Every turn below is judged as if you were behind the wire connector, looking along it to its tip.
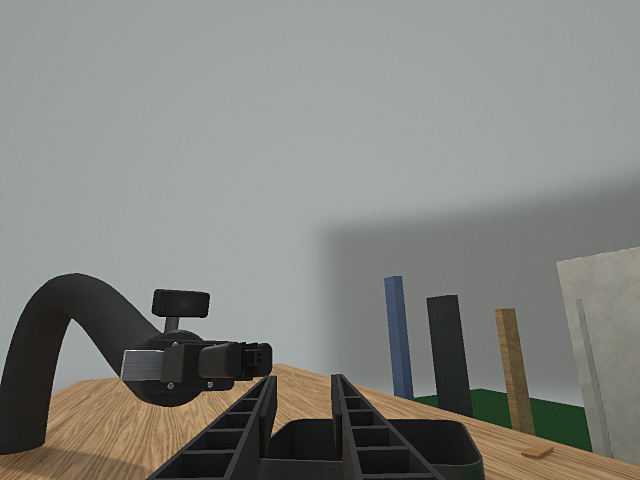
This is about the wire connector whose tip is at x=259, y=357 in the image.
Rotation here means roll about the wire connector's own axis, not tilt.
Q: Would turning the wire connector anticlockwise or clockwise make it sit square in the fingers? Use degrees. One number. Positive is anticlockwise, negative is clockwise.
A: 5
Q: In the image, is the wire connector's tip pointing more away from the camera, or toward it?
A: toward
